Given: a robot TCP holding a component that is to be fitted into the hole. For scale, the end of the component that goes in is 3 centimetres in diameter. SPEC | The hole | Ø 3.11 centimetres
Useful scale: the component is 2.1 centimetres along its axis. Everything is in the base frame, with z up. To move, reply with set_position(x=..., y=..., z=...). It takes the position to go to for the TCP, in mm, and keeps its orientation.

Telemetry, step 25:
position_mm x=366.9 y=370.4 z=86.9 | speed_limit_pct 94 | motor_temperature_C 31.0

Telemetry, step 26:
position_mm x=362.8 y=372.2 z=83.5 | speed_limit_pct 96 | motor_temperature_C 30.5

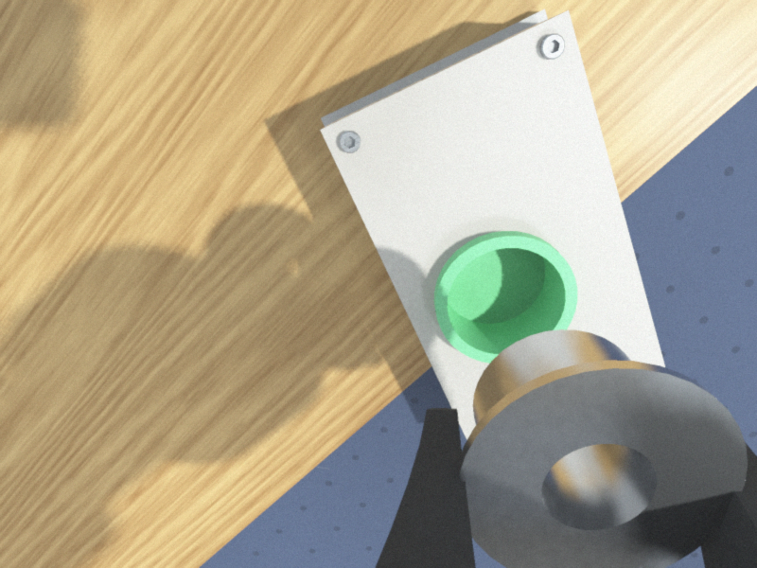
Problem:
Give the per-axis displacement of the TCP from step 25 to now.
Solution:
x=-4.1 y=1.8 z=-3.4
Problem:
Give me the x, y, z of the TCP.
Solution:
x=362.8 y=372.2 z=83.5
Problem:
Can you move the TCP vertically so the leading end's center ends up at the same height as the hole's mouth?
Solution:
set_position(x=362.8, y=372.2, z=40.2)
